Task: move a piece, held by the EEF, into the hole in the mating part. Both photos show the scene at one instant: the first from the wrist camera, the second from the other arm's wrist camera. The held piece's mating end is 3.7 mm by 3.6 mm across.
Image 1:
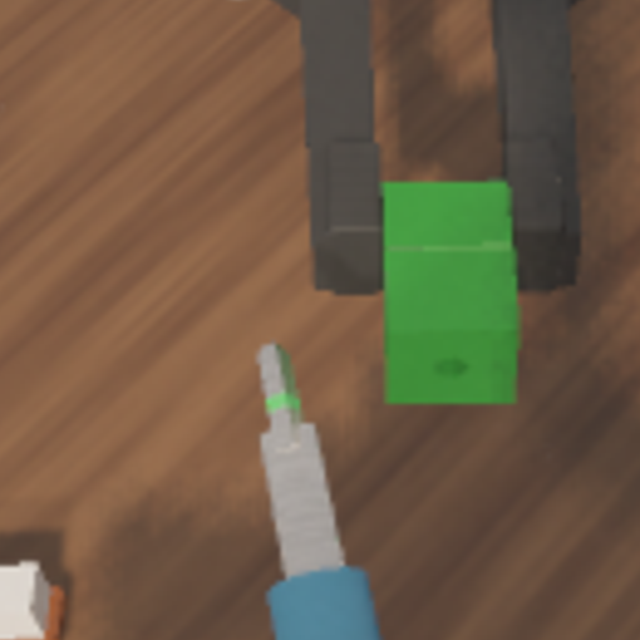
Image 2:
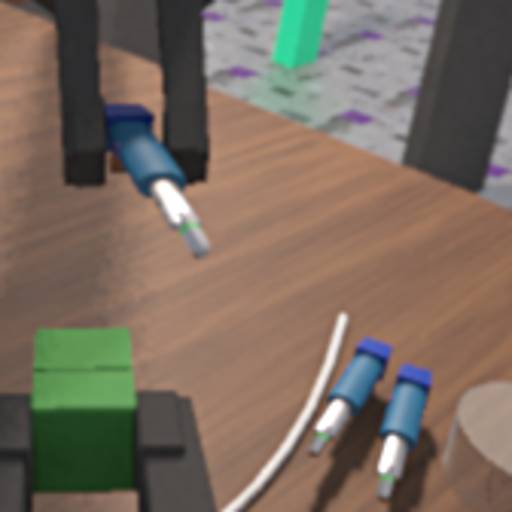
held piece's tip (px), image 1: [270, 349]
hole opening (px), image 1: [451, 368]
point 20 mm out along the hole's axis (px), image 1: [459, 509]
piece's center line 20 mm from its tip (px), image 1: [300, 499]
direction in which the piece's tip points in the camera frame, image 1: [-0.18, -0.74, 0.64]
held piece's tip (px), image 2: [202, 253]
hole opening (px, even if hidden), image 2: [83, 368]
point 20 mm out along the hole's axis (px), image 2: [82, 311]
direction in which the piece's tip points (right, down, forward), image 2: [0.19, 0.31, -0.93]
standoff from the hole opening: 9.0 mm
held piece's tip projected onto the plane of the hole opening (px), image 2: [208, 277]
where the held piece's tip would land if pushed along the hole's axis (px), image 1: [272, 285]
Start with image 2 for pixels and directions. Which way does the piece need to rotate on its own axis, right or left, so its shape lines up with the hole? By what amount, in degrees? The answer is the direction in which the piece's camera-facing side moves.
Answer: Unclear from this view: probably between 23 degrees left and 15 degrees right. I'd look again from closer, or from another side.
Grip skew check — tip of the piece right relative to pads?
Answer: yes
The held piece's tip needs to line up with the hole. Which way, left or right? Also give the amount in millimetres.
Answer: left, 23.1 mm
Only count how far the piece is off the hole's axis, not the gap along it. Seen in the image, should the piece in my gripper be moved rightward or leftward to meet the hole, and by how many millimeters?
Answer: Leftward, 23.1 mm
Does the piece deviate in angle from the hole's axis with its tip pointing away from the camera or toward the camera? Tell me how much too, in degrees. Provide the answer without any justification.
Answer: away, 1 degree
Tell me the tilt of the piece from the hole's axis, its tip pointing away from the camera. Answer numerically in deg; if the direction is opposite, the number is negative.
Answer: 1
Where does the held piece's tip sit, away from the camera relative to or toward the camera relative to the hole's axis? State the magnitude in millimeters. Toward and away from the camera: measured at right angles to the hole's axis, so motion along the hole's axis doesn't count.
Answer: toward, 15.1 mm
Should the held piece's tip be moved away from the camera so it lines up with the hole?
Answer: yes
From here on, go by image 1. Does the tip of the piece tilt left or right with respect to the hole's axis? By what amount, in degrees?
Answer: left, 10 degrees
